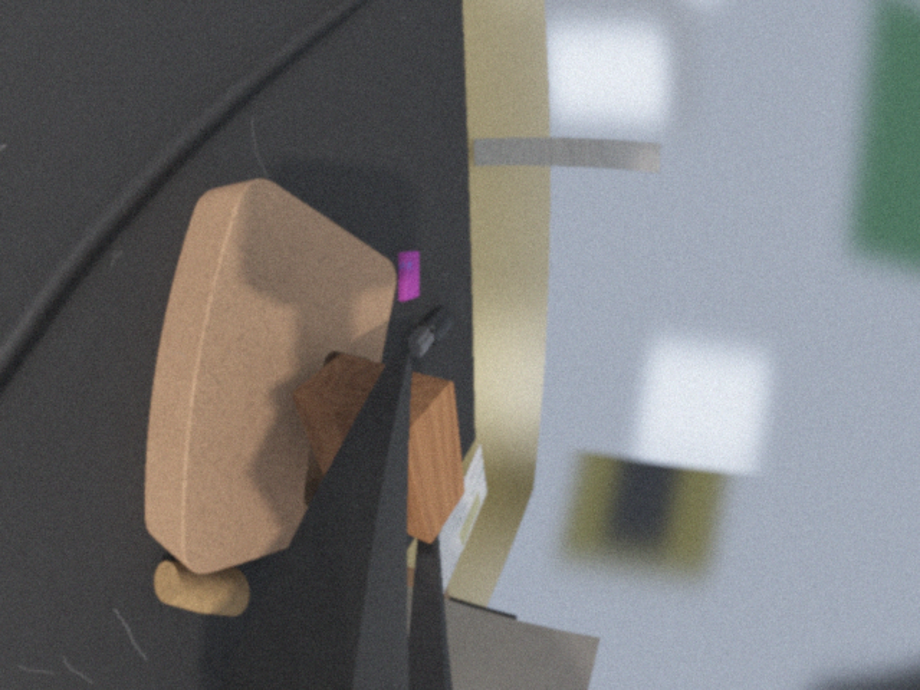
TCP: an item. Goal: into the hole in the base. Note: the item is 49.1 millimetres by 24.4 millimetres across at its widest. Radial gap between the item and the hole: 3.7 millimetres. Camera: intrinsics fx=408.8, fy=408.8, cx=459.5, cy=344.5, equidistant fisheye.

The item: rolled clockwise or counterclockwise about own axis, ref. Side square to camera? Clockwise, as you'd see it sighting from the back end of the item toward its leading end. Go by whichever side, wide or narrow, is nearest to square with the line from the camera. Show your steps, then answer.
Across its leading end, its midline runs from (314, 453) to (359, 409)
Square to the camera, that would run from (325, 463) to (351, 397)
So it's rolled about 36° clockwise
So: Clockwise
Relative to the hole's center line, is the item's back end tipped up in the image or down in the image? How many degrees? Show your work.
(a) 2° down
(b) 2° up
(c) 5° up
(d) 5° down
Leading end at (337, 430)
30 mm back along its center line: (411, 459)
If it were straight, that would be at (416, 452)
The difference has a component of 8.1 px down in the image
At about 3.28 px/mm, that's 8.1 / 3.28 = 2.5 mm
Its back end leans asin(2.5 / 30) = 5° that way, so its leading end points up in the image
So: d
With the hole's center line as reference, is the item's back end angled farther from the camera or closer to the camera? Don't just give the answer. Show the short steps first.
If it were straight, the item would be seen about 55° from end-on
It's seen about 51° from end-on
Its back end leans 55 - 51 = 4° closer to the camera, so its leading end points farther from the camera
So: Closer
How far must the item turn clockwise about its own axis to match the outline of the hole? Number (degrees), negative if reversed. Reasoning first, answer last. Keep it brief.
Across its leading end, its midline runs from (314, 453) to (359, 409)
Matched to the hole, that would run from (312, 430) to (359, 430)
So it's rolled about 39° counterclockwise
So: +39
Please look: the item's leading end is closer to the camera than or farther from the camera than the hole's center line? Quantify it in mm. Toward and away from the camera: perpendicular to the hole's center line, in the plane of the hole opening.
Closer, 10.2 mm
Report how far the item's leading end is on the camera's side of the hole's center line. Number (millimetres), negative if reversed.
+10.2
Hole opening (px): (339, 430)
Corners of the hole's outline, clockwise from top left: (326, 348), (375, 360), (353, 496), (302, 510)
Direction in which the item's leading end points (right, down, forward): [-0.88, -0.18, 0.43]
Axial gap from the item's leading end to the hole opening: 6.4 mm
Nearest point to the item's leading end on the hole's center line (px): (353, 434)
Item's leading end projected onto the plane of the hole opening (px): (323, 426)
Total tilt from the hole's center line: 6°
